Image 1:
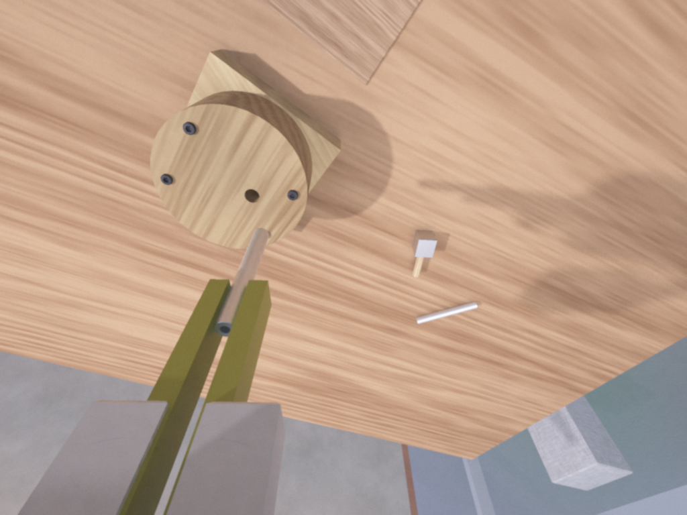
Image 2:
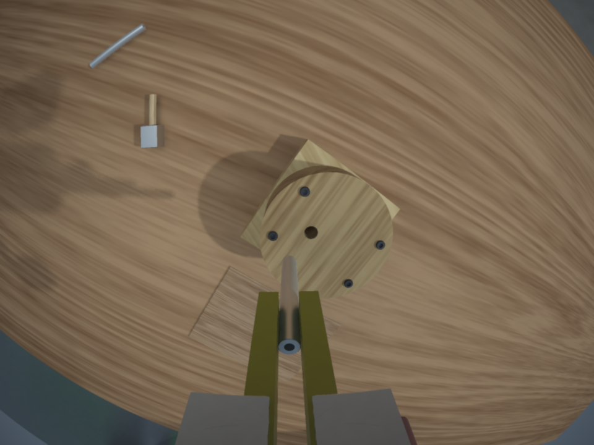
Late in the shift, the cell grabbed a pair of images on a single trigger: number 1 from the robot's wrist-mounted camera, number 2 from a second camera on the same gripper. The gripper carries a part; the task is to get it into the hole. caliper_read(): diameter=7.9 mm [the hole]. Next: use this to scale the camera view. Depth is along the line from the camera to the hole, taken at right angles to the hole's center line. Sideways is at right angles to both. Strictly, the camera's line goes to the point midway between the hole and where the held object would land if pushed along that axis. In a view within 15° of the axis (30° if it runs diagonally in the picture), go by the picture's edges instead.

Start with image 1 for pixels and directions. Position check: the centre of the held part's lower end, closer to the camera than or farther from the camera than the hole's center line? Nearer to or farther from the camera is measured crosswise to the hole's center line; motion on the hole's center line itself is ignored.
Closer
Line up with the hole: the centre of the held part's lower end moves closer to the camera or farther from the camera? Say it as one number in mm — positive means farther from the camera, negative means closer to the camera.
6
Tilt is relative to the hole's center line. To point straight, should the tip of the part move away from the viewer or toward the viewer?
toward
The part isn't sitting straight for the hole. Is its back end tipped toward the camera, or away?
Toward
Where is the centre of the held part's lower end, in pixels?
(261, 234)
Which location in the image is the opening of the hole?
(252, 196)
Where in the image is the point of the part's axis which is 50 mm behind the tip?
(229, 319)
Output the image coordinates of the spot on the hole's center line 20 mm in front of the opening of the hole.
(242, 214)
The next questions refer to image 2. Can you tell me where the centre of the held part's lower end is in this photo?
(289, 261)
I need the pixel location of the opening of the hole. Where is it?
(311, 232)
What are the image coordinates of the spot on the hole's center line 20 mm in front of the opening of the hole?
(314, 245)
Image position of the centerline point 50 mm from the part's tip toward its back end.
(289, 337)
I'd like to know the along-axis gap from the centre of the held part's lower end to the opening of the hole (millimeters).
37 mm
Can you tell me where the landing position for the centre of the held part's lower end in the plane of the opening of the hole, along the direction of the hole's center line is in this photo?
(288, 233)
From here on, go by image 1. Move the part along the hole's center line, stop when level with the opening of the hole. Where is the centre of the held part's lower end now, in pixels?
(276, 195)
